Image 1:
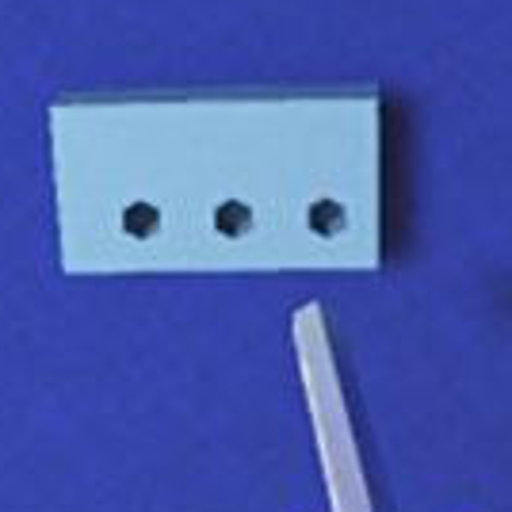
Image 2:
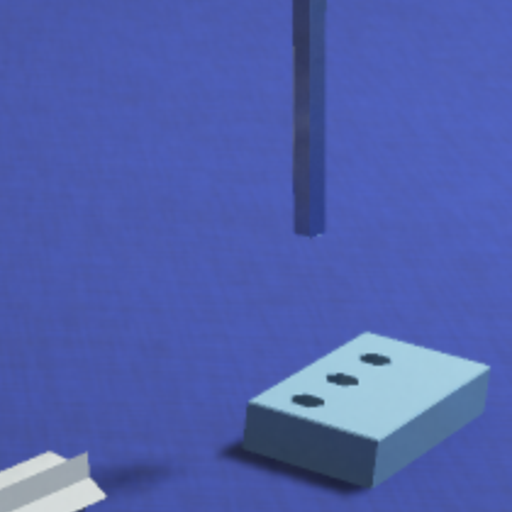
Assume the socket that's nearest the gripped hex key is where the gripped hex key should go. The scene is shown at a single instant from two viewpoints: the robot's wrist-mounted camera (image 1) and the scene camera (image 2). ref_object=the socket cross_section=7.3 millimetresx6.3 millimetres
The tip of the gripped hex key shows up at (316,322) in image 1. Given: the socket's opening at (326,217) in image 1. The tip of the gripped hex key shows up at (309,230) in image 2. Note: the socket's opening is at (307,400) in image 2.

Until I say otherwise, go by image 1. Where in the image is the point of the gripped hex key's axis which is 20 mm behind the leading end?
(332,387)

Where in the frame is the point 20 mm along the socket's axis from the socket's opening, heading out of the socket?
(320,261)

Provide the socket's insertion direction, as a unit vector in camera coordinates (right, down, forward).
[0.00, -0.49, 0.87]

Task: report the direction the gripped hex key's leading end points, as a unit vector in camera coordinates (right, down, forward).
[-0.16, -0.52, 0.84]

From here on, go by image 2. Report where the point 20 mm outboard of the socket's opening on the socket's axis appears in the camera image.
(318,306)

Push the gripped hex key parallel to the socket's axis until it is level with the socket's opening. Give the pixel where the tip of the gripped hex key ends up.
(290,395)

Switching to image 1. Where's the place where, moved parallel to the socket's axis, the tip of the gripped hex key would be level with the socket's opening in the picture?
(327,240)

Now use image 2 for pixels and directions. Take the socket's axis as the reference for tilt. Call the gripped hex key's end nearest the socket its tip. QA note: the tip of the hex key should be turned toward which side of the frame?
Left

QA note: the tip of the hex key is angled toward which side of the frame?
Right

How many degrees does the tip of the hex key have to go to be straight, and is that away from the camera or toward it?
7°, toward the camera

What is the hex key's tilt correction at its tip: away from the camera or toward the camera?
The tip needs 7° toward the camera.

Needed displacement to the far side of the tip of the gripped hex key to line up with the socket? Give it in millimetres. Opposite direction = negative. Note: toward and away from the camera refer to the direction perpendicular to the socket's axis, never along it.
-1.6

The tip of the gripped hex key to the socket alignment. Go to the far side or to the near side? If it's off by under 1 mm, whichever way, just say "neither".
Near side
